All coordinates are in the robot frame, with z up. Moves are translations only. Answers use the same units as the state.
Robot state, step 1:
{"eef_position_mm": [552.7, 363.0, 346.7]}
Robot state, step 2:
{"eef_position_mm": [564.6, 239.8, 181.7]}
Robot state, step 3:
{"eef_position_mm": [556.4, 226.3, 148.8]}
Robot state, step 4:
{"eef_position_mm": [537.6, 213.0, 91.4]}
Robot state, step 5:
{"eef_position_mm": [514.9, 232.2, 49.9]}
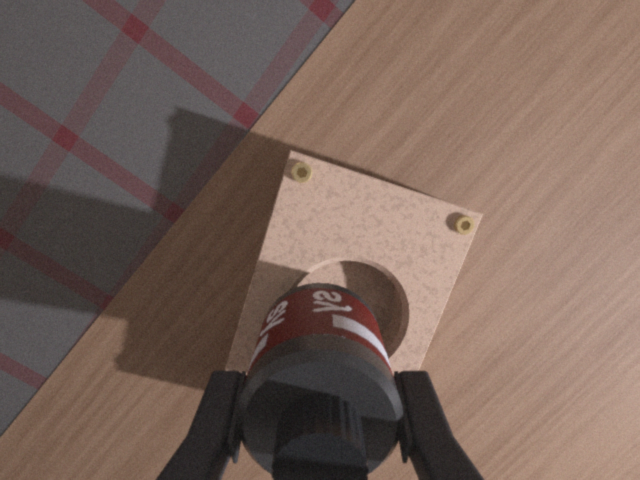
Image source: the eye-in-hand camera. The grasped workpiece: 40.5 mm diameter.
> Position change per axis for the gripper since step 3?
[-41.5, 5.9, -98.9]
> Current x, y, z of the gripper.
[514.9, 232.2, 49.9]
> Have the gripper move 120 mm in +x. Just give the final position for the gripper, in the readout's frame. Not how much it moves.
[634.9, 232.2, 49.9]
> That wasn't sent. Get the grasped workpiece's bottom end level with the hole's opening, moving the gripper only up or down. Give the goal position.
[514.9, 232.2, 48.1]
